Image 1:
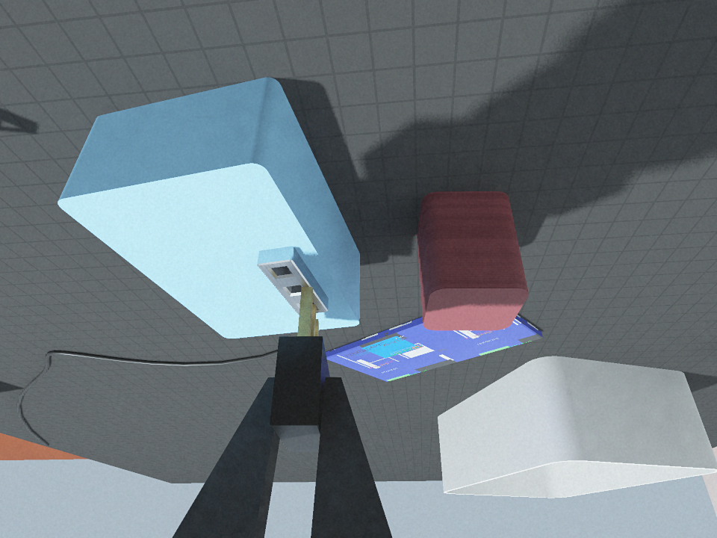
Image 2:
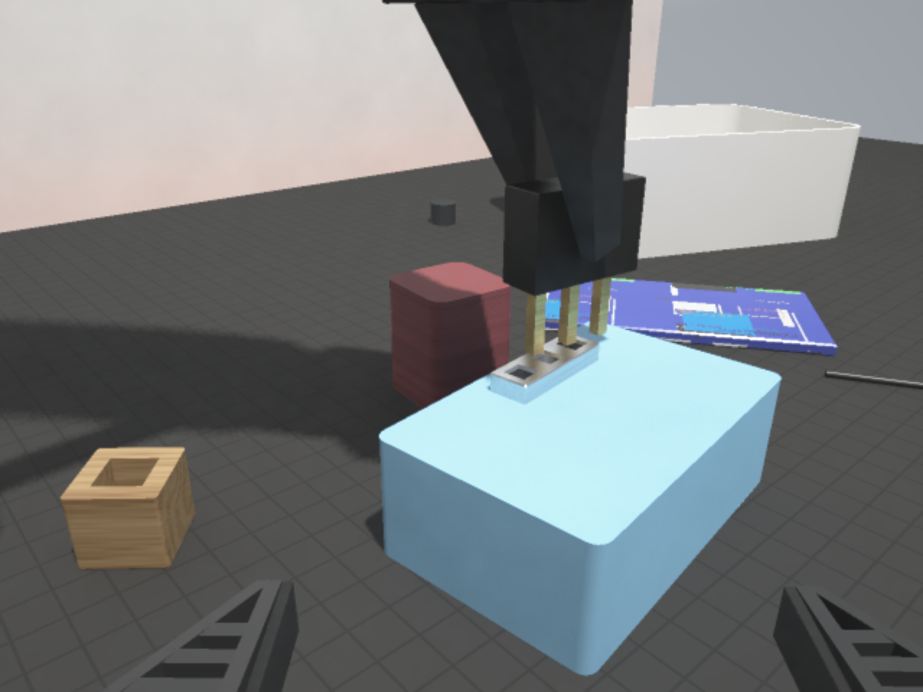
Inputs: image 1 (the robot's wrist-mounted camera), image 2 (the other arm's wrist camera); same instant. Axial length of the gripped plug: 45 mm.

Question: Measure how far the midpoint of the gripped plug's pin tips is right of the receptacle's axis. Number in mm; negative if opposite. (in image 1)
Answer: 5.8
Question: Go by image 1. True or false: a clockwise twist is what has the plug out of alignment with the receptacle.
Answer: True
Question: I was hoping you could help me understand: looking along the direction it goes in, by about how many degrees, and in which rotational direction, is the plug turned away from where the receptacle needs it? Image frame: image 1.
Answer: 14° clockwise
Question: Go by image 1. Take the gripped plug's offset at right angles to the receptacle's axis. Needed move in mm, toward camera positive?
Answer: 10.2 mm
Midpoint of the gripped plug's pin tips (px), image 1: [310, 306]
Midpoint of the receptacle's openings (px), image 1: [295, 290]
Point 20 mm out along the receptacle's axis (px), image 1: [289, 347]
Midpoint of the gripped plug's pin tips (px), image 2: [566, 341]
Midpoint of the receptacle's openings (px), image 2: [547, 357]
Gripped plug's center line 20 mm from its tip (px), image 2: [571, 274]
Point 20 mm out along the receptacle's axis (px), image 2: [551, 286]
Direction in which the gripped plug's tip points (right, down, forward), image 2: [0.00, 0.91, 0.41]
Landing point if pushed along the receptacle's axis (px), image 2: [566, 342]
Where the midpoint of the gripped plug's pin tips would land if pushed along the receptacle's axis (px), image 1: [311, 305]
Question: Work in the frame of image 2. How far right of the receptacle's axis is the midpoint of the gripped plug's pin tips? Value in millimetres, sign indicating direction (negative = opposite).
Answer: 5.0
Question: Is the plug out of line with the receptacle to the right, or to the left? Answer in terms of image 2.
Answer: right
